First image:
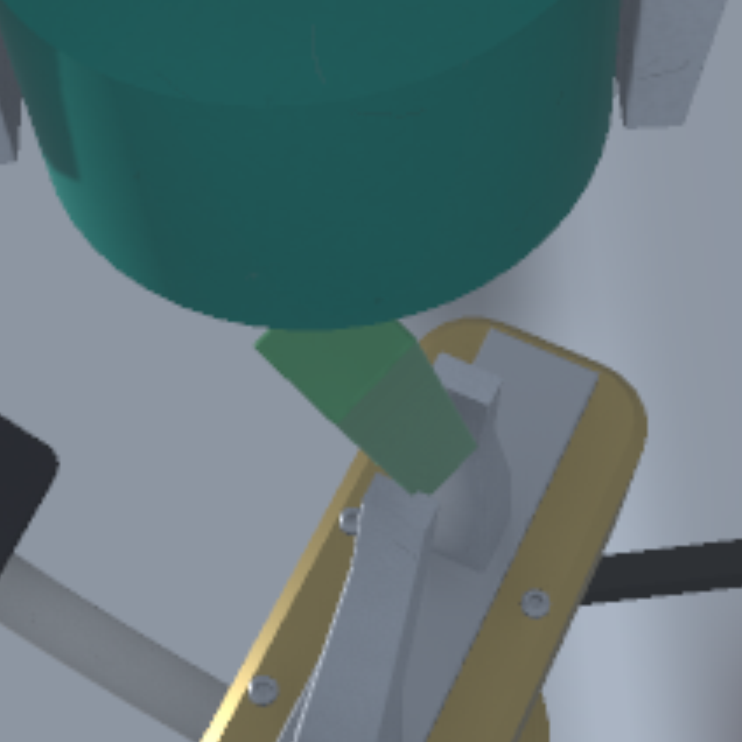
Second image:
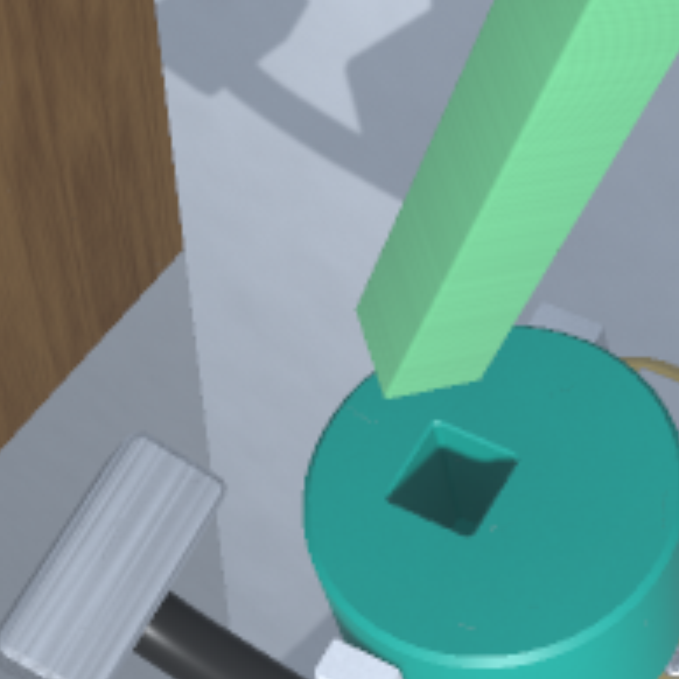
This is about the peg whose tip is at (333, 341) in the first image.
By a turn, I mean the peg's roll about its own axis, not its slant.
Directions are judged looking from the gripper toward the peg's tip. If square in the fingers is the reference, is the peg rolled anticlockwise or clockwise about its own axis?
anticlockwise
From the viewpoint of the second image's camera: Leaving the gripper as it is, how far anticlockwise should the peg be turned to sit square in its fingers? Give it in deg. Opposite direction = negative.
-20
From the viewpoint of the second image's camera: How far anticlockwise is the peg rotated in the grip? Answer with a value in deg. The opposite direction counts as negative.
20
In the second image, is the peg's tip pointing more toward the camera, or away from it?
away
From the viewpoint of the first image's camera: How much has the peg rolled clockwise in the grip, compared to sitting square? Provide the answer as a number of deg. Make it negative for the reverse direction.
20
